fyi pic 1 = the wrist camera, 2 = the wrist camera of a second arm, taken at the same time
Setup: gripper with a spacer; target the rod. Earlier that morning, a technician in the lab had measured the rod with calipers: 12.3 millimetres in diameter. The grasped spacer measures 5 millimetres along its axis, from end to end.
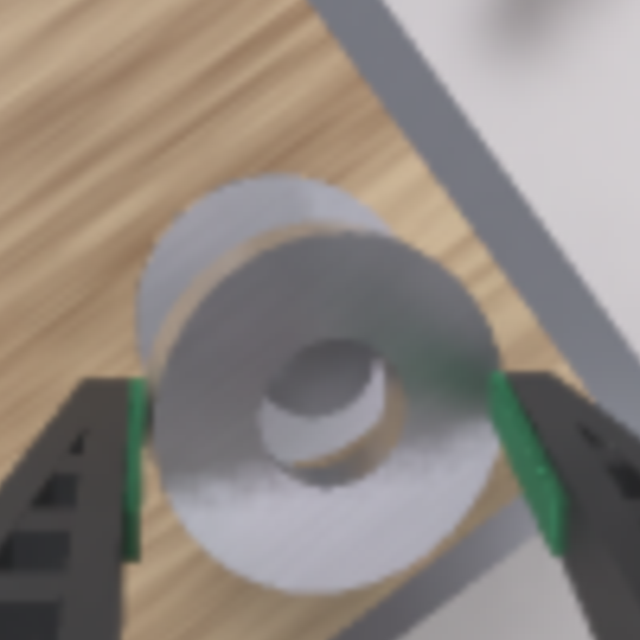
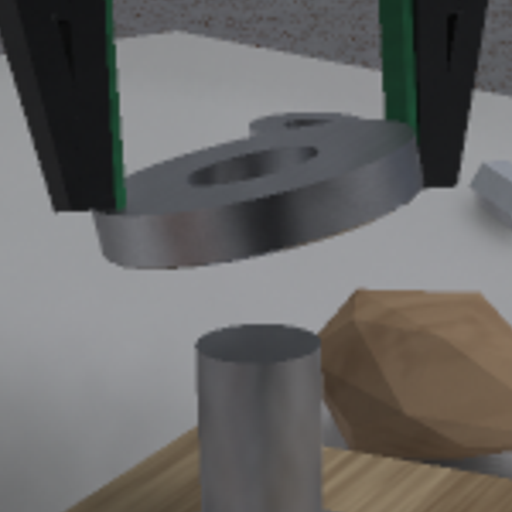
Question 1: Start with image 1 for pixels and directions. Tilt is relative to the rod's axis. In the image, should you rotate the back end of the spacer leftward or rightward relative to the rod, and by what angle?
Leftward, 9°

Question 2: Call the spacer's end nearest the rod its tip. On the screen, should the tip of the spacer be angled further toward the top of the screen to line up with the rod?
No

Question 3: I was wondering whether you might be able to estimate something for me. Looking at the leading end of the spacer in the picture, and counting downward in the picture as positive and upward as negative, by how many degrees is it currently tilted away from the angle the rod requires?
-7°

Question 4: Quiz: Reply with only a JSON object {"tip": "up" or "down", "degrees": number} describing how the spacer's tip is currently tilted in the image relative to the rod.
{"tip": "up", "degrees": 7}

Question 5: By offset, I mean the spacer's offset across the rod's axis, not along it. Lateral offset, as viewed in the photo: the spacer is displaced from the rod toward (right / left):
Left

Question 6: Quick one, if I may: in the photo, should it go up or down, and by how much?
Up, 1.8 mm

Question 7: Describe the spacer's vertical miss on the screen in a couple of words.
Too far down

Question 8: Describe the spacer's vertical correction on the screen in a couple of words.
Move it up
